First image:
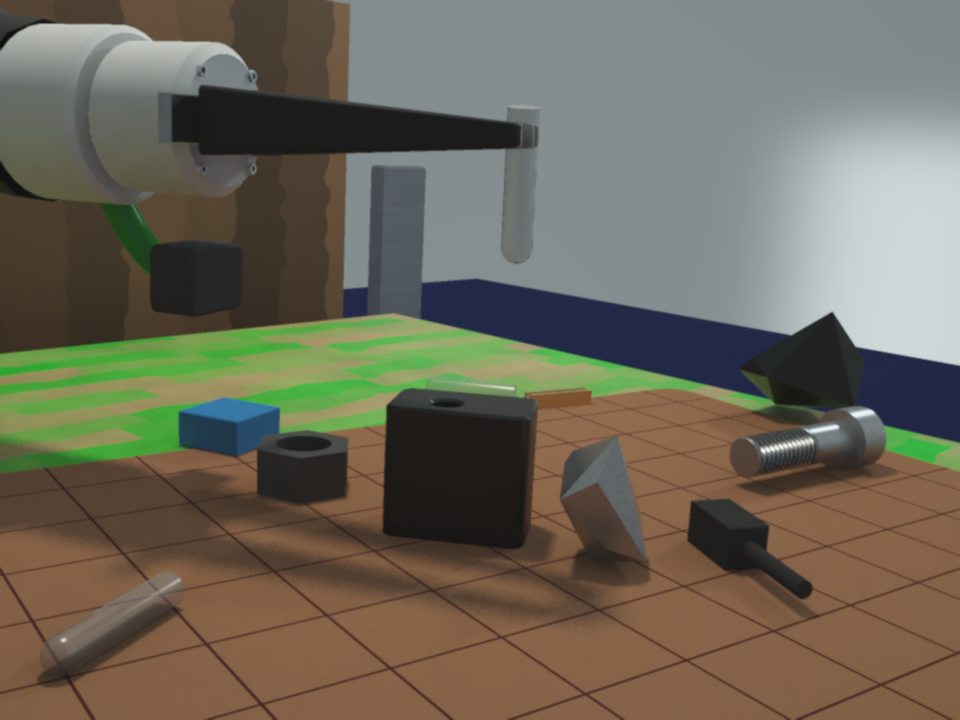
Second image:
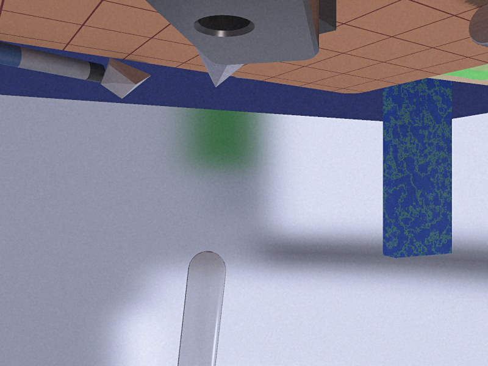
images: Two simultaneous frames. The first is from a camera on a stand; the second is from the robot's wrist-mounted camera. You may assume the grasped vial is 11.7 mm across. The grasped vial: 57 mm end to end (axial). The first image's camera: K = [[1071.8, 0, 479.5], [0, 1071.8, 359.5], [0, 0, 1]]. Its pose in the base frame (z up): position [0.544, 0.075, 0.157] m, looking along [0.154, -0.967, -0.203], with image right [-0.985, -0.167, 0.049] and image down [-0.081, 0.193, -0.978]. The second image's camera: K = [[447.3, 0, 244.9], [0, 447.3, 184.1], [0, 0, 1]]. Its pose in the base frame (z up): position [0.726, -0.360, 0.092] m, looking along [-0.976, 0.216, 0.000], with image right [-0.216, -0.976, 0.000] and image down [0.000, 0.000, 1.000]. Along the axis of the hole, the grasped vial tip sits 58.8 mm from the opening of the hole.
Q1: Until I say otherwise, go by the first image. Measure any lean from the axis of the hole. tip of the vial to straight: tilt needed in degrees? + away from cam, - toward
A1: -7°

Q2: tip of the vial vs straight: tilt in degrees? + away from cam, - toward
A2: +7°

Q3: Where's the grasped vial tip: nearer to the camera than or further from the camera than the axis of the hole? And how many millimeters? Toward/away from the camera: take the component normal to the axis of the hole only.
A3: 16 mm nearer

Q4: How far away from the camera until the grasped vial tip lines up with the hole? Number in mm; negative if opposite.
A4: +16

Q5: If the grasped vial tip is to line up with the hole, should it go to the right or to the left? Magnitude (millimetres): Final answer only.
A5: 24 mm left

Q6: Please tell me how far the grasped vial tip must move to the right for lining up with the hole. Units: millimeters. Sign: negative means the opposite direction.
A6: -24
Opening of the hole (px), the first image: [446, 402]
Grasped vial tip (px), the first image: [516, 263]
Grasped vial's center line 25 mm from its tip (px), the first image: [519, 196]
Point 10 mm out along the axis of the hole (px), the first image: [447, 378]
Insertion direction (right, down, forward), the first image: [-0.05, 0.98, 0.20]
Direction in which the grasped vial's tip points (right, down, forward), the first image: [-0.04, 0.95, 0.32]
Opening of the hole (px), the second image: [224, 26]
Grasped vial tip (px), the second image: [209, 251]
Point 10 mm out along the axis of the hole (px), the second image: [224, 67]
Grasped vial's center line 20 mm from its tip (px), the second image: [202, 316]
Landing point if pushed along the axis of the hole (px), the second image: [209, 59]
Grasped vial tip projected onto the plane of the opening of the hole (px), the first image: [507, 415]
